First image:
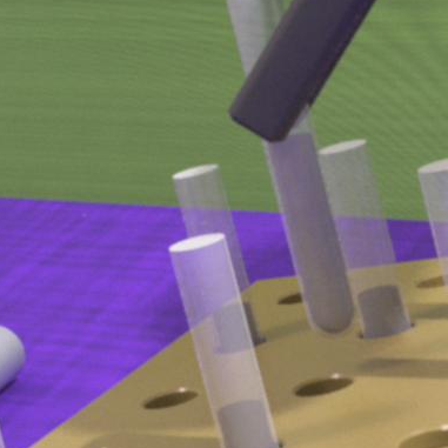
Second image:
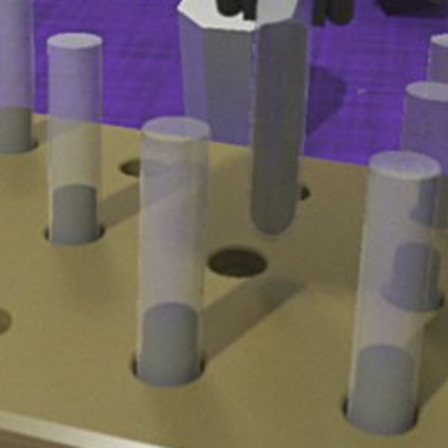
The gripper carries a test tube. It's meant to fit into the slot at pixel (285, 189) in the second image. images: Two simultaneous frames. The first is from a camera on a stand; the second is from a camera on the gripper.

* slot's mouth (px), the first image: (170,398)
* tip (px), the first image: (338,336)
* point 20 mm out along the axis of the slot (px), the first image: (141,289)
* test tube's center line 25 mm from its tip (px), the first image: (302,192)
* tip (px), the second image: (271,237)
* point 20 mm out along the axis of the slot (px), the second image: (291,90)
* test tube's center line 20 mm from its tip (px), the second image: (278,118)
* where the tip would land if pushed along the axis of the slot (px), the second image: (268,273)
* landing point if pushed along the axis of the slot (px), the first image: (347,372)
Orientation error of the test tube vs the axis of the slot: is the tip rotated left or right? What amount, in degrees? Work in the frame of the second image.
0°
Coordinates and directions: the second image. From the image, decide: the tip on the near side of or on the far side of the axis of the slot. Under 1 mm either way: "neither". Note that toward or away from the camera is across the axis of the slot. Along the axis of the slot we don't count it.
near side
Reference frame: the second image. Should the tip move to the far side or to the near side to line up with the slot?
far side
